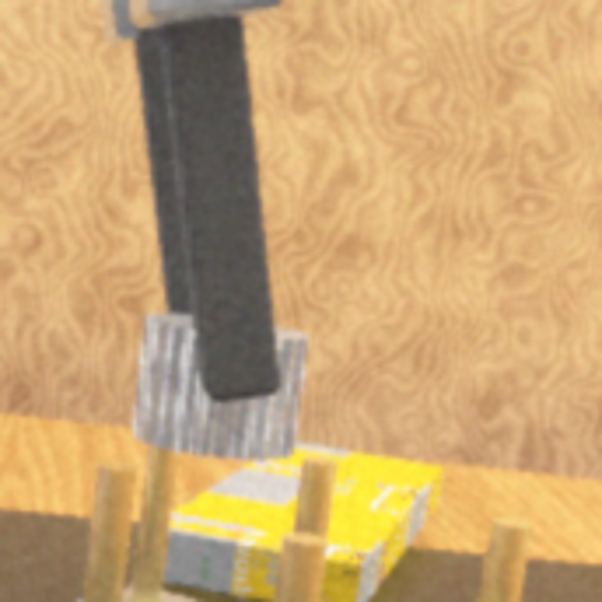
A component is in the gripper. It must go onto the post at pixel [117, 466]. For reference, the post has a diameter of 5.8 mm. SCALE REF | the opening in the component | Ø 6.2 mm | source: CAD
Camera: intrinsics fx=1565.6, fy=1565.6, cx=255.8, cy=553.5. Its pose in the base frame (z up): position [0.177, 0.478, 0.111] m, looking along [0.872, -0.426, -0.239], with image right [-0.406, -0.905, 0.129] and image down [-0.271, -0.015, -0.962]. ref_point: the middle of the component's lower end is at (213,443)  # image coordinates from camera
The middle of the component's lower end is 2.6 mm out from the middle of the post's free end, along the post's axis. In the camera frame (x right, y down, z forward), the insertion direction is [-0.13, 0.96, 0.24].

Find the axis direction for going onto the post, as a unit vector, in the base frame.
[0.00, 0.00, -1.00]

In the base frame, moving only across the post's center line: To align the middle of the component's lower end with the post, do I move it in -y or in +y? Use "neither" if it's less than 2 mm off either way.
+y

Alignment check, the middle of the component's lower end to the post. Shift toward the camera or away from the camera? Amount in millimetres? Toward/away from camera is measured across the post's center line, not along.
Hard to tell from this view: somewhere between 21.0 mm toward and 9.0 mm toward. A closer look or another angle would help.

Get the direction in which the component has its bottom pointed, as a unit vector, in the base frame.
[0.00, 0.00, -1.00]

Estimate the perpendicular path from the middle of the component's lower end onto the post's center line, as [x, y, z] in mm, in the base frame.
[-7.7, 18.0, 0.0]

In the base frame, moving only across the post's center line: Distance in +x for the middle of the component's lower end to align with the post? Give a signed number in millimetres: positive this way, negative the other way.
-7.7
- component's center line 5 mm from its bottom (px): (217,411)
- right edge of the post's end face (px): (137,469)
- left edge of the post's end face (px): (97,464)
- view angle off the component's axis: 80.0°
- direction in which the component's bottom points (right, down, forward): [-0.13, 0.96, 0.24]
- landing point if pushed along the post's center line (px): (210,460)
